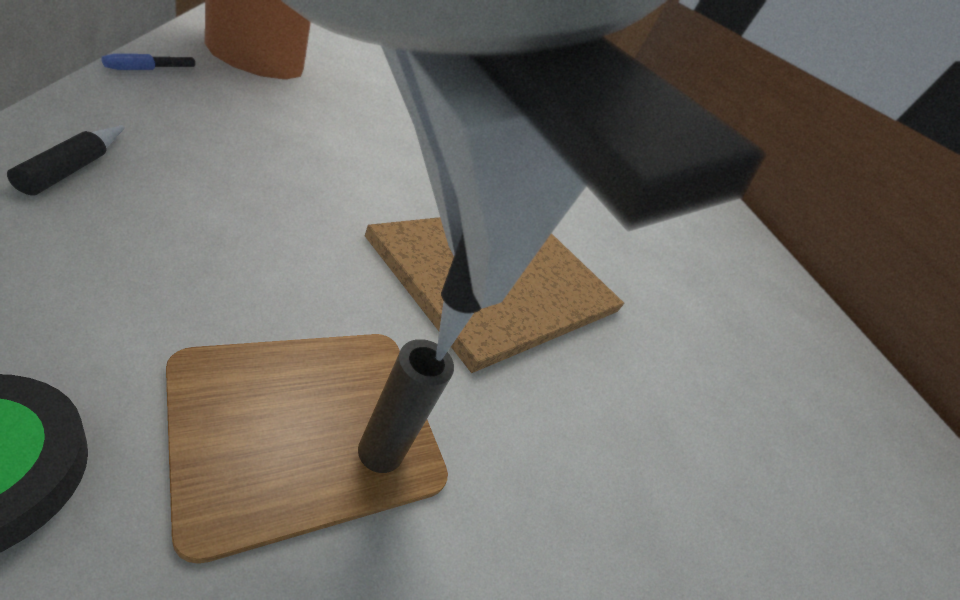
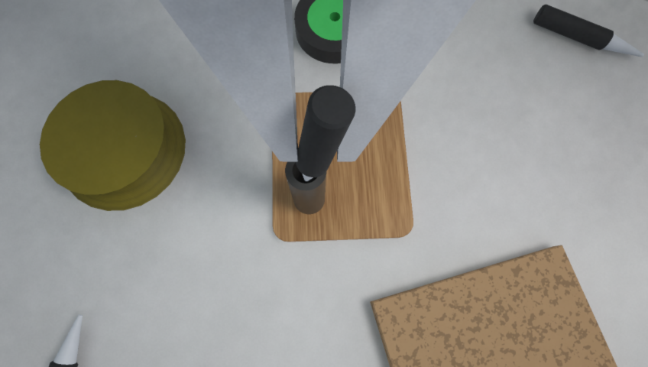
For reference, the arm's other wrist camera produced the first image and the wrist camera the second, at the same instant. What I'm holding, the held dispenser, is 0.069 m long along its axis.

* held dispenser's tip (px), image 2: [306, 178]
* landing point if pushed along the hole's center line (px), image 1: [438, 359]
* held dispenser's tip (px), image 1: [438, 358]
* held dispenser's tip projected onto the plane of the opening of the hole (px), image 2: [306, 179]
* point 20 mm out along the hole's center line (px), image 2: [304, 155]
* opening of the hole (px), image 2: [305, 170]
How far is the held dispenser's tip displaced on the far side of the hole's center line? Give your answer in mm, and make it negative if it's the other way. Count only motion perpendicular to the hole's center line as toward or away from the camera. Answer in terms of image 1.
3
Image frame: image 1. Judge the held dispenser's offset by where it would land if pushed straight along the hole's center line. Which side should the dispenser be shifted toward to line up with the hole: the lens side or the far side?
the lens side
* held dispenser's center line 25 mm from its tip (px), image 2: [313, 160]
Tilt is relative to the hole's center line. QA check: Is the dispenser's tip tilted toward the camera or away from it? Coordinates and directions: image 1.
The tip is tilted 5° toward the camera.
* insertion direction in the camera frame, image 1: [-0.38, 0.69, 0.61]
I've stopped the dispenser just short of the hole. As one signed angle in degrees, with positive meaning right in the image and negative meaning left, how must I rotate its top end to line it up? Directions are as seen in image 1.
5°
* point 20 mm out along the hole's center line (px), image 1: [449, 318]
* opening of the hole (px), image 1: [427, 361]
